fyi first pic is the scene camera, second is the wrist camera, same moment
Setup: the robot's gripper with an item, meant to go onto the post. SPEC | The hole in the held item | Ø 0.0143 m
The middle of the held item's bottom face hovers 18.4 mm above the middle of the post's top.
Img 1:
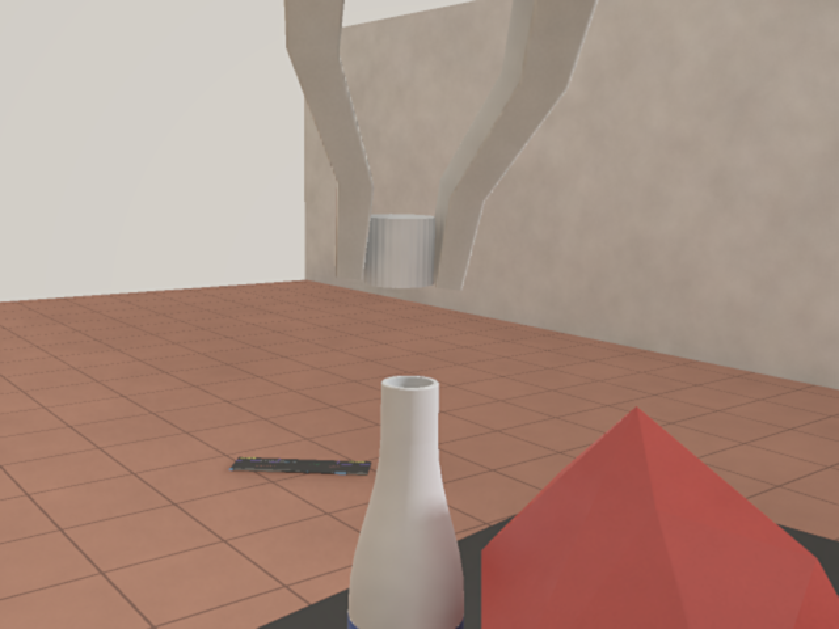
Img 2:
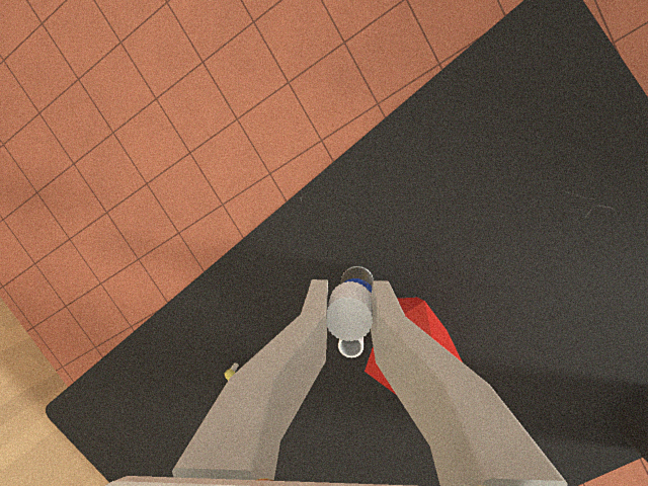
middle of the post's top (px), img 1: (410, 382)
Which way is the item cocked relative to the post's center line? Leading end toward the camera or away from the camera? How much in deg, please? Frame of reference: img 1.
away, 1°
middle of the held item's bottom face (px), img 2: (350, 301)
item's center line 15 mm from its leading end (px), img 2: (348, 317)
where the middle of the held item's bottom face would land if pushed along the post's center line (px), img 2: (353, 286)
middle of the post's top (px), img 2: (350, 346)
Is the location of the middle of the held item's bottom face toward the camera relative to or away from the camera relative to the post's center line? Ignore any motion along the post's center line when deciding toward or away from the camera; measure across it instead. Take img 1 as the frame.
away
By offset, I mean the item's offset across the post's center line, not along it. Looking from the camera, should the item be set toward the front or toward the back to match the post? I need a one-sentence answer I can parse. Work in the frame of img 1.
It should be set toward the front.
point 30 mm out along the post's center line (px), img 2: (346, 384)
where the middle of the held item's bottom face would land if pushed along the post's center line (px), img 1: (397, 352)
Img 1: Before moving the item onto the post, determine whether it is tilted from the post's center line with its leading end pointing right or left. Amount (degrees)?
0°
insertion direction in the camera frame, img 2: [0.13, -0.20, 0.97]
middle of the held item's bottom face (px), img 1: (398, 282)
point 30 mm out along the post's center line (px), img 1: (412, 249)
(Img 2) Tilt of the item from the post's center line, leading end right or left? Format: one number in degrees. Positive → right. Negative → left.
0
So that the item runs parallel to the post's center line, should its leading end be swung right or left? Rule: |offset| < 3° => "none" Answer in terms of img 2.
none
